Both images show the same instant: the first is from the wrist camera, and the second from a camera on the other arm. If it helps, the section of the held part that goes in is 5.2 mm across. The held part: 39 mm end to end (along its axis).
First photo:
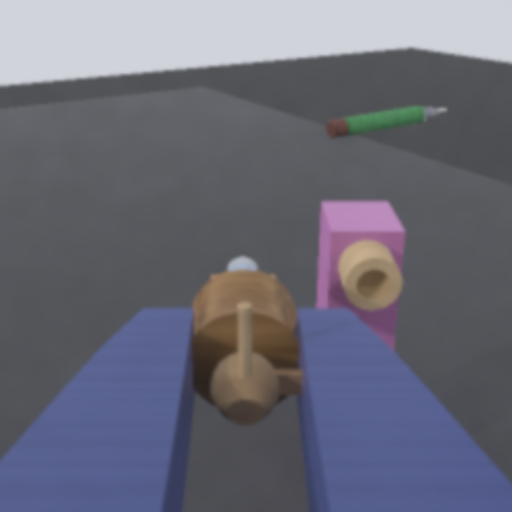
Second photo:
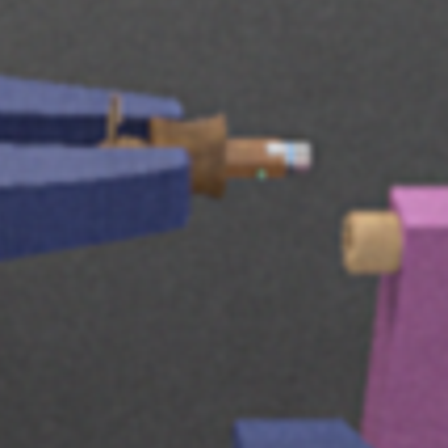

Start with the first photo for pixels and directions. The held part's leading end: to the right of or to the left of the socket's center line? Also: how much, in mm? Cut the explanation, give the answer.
Left, 21 mm
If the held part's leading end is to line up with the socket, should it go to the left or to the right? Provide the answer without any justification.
Right
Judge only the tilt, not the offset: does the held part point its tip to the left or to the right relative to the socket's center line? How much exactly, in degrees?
0 deg
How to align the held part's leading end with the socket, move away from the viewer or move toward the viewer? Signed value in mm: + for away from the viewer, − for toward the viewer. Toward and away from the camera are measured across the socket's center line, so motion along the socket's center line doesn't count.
10
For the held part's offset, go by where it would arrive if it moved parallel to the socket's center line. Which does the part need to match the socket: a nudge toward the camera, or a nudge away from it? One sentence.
It needs a nudge away from the camera.
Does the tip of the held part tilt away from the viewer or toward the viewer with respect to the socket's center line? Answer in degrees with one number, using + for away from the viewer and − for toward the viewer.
0
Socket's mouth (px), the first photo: [373, 284]
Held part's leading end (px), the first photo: [242, 270]
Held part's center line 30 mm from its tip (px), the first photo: [244, 368]
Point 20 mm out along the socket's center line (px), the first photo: [396, 343]
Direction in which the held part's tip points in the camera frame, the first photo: [-0.01, -0.39, 0.92]
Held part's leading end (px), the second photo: [308, 158]
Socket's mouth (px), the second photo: [349, 242]
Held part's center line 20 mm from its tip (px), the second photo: [201, 158]
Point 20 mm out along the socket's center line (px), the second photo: [235, 243]
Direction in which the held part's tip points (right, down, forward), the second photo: [1.00, -0.01, 0.00]
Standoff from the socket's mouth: 4 mm
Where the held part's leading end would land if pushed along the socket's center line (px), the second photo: [330, 158]
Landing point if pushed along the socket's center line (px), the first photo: [242, 260]
